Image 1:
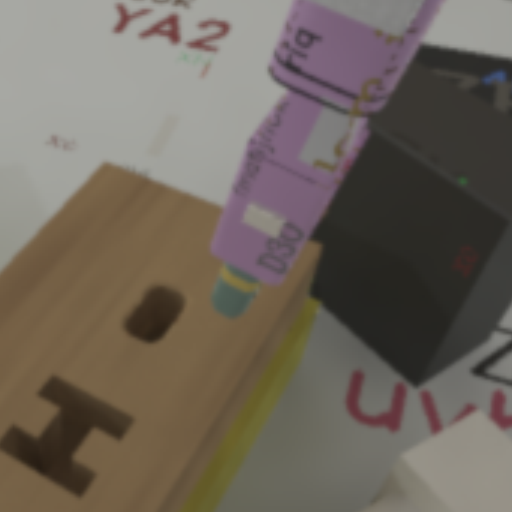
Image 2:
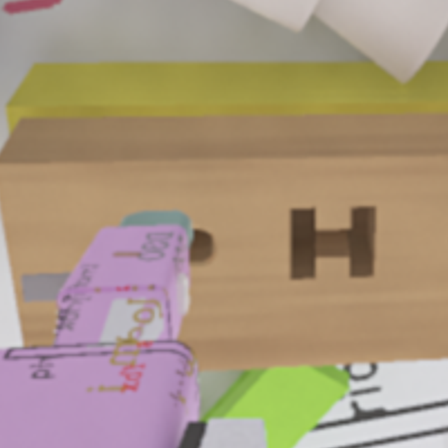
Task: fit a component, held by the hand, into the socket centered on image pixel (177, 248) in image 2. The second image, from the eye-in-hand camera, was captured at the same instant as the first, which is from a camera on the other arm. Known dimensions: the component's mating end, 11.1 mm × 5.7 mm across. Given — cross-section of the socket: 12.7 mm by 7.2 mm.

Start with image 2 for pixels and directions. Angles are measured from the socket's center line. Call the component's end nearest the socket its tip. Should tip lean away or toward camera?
toward
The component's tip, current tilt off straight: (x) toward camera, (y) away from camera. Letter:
y
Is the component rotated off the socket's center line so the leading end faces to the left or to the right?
right
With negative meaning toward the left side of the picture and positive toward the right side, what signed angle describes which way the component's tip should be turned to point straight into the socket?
-3.8°
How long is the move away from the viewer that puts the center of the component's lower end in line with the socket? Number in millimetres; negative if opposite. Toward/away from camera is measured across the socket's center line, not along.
12.1
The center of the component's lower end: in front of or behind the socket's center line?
in front
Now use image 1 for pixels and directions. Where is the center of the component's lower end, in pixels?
(233, 297)
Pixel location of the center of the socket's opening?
(156, 311)
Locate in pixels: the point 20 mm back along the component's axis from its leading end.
(275, 208)
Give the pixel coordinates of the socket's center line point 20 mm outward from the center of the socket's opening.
(161, 229)
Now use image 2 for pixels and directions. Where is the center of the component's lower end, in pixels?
(159, 222)
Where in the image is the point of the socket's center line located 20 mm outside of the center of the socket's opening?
(163, 320)
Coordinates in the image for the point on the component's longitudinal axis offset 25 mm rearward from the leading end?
(127, 298)
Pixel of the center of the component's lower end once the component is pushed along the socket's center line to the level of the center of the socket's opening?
(168, 187)
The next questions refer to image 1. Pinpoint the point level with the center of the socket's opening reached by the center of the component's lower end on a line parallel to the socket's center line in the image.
(225, 339)
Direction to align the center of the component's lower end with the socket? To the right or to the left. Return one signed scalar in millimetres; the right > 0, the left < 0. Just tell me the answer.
-12.0
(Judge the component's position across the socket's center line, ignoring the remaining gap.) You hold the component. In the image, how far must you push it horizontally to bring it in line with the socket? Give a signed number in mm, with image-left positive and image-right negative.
+12.0 mm
